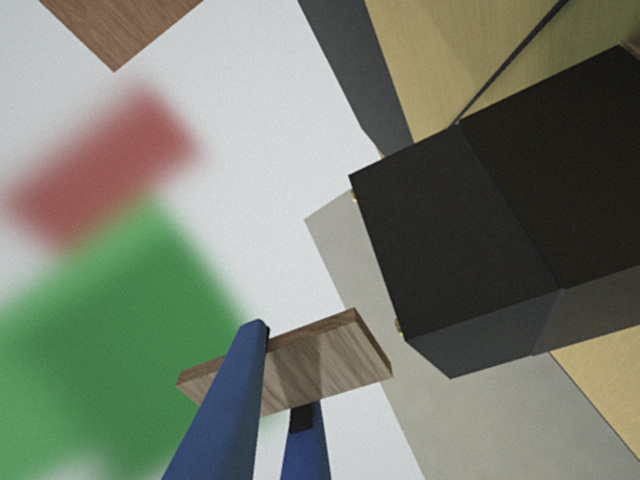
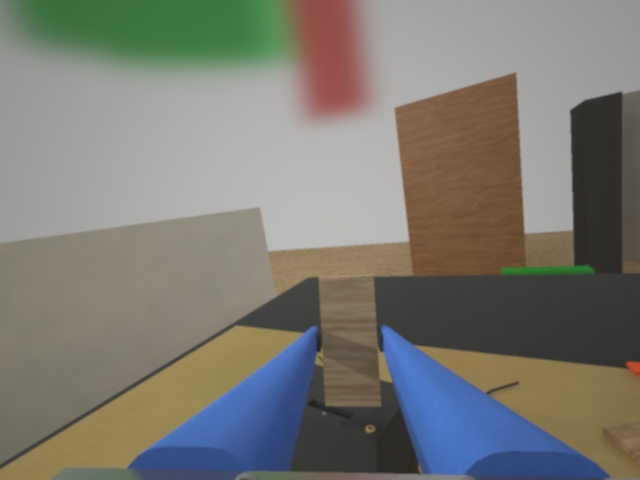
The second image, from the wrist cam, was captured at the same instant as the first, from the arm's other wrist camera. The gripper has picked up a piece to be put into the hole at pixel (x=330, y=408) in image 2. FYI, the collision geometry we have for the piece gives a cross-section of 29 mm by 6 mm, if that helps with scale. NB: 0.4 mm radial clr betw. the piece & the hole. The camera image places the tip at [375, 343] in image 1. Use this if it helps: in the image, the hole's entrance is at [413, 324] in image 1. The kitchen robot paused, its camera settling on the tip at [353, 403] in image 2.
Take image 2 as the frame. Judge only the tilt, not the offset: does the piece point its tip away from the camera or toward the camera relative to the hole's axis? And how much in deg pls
toward, 1°

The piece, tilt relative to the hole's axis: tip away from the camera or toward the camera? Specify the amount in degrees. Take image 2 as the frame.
toward, 1°

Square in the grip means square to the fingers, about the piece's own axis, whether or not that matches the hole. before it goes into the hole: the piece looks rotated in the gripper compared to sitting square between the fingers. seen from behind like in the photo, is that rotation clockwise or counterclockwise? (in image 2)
clockwise

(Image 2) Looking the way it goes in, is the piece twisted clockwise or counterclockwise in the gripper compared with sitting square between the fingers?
It's twisted clockwise in the gripper.

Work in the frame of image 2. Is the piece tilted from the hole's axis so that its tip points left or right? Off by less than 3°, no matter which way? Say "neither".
neither

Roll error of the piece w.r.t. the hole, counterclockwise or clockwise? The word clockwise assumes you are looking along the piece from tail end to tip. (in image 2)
counterclockwise

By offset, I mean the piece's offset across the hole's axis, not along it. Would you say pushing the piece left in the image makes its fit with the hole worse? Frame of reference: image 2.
No

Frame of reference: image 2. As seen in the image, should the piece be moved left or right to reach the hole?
Left

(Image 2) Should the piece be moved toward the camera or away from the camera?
away from the camera
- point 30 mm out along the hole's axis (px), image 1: [338, 349]
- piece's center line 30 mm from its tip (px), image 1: [292, 371]
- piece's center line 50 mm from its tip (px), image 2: [347, 308]
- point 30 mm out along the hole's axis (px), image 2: [328, 356]
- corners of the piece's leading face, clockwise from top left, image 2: [326, 400], [380, 400], [381, 406], [325, 406]
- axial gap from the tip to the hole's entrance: 0.0112 m
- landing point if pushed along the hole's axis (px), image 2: [354, 424]
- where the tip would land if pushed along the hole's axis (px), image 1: [409, 332]

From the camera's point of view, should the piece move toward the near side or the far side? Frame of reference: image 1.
Toward the far side.

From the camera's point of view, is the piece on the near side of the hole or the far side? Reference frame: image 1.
The near side.
